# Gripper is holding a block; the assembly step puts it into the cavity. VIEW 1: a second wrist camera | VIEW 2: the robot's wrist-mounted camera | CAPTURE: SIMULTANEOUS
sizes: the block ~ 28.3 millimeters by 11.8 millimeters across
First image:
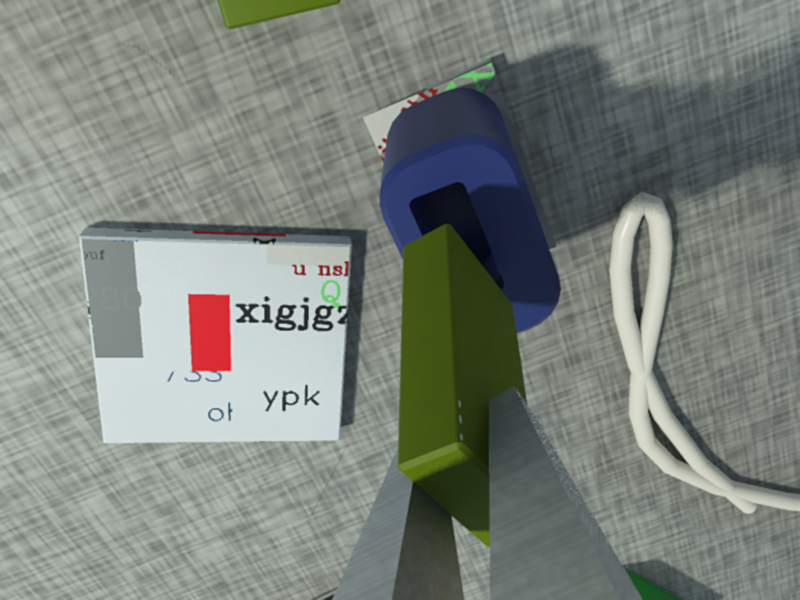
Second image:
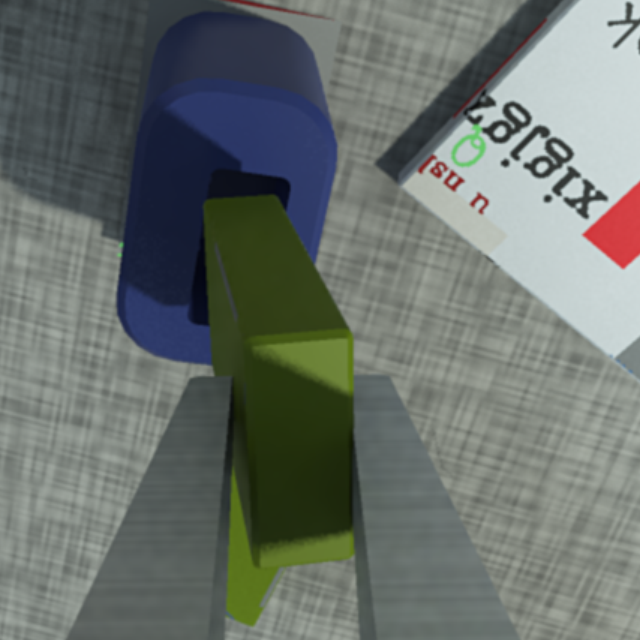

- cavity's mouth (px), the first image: (458, 246)
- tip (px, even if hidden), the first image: (459, 276)
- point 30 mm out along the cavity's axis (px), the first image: (465, 313)
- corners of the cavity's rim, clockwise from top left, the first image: (406, 201), (462, 179), (506, 288), (454, 306)
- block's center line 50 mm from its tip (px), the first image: (472, 467)
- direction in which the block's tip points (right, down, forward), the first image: [0.02, -0.66, 0.75]
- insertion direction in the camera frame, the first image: [0.03, -0.51, 0.86]
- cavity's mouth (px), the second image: (237, 253)
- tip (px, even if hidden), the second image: (244, 281)
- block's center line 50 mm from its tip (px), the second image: (293, 427)
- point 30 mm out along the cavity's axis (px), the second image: (239, 349)
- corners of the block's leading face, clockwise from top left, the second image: (207, 202), (273, 198), (278, 356), (216, 361)
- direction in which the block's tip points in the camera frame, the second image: [-0.17, -0.29, 0.94]
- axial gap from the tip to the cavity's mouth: 12.0 mm
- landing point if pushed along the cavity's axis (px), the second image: (243, 247)
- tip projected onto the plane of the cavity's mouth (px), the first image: (457, 251)

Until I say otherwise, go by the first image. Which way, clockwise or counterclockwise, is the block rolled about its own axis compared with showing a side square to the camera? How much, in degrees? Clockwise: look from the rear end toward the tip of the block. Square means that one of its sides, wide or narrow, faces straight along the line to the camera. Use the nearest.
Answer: counterclockwise, 28.2°

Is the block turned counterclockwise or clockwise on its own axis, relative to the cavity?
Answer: counterclockwise

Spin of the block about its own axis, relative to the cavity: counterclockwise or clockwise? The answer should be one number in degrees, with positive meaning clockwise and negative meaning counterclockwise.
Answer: -11.0

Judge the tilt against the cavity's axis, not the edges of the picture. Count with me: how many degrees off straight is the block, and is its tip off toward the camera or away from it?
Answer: 11.0 degrees, toward the camera.

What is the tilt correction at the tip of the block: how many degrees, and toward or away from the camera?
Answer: 11.0° away from the camera

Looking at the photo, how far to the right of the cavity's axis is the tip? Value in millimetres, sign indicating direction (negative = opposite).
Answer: -0.3

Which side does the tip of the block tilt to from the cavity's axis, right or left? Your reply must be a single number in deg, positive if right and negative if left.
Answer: 1.1

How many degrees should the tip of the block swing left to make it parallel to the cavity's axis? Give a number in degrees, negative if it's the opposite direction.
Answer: 1.1

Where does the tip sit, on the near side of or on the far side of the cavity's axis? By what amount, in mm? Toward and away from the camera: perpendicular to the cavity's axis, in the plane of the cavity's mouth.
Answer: far side, 1.4 mm

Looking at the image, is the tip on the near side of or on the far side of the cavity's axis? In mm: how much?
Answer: far side, 1.4 mm
